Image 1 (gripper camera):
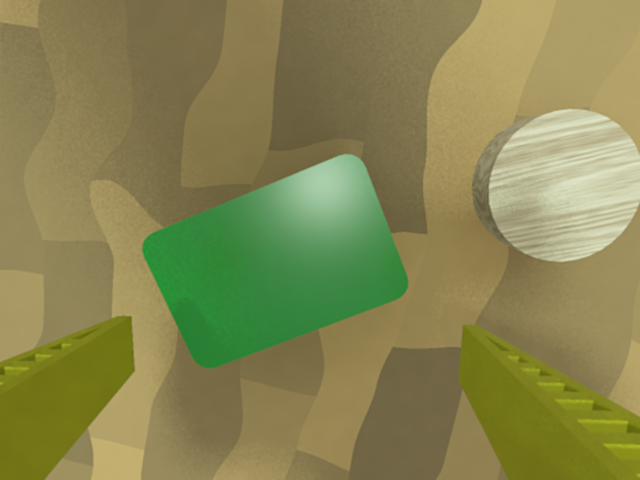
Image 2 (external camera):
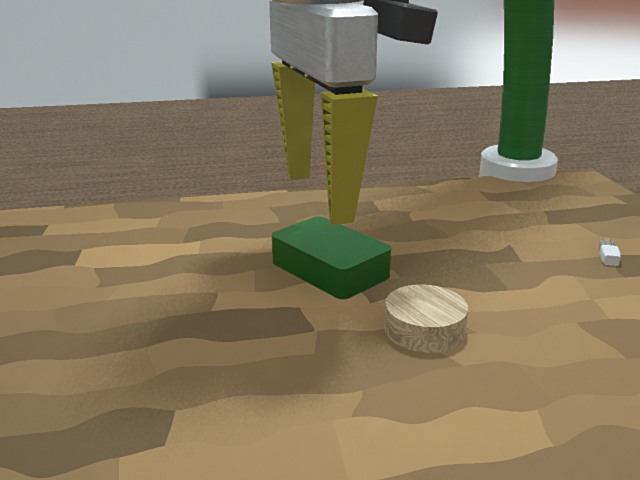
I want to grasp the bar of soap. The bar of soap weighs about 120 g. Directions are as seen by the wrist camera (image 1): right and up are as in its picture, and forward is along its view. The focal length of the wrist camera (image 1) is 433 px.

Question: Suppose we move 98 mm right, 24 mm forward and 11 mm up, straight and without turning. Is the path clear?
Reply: Yes.

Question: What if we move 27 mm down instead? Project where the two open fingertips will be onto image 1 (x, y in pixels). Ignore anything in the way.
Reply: [133, 435] and [460, 446]

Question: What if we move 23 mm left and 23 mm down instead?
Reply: [57, 421] and [382, 432]
